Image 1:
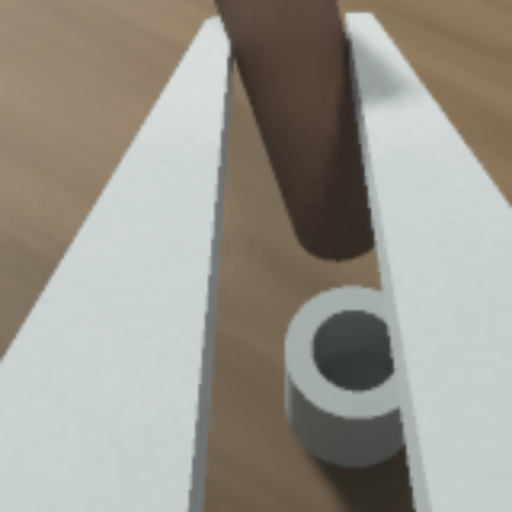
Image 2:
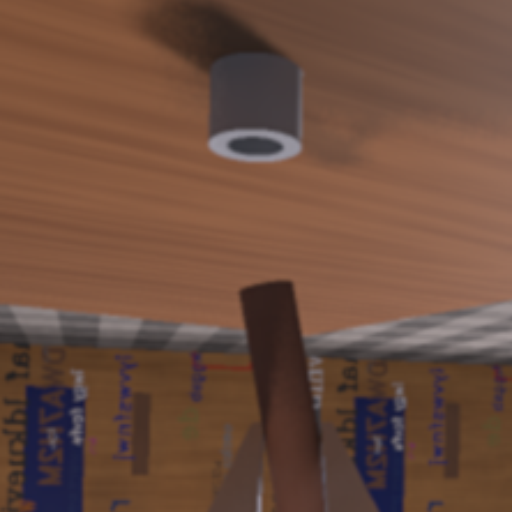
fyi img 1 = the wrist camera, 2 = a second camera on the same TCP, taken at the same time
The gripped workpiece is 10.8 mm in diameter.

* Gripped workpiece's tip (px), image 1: (340, 219)
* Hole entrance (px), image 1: (355, 349)
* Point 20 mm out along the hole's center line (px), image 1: (362, 266)
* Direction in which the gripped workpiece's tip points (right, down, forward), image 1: [0.21, 0.69, 0.69]
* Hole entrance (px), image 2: (255, 146)
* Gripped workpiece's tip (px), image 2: (265, 287)
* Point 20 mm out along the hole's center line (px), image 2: (253, 248)
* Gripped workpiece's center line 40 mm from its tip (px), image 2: (301, 489)
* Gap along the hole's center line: 27 mm
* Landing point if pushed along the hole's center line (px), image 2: (268, 149)
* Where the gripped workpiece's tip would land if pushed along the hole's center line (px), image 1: (334, 337)
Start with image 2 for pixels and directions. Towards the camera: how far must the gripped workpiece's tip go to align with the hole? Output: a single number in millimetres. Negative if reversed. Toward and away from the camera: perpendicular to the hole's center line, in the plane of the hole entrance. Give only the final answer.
2
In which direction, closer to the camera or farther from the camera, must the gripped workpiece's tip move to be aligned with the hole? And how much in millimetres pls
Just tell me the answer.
Closer, 2 mm
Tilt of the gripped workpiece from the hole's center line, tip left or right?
Left
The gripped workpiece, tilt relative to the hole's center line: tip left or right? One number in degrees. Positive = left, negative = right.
11
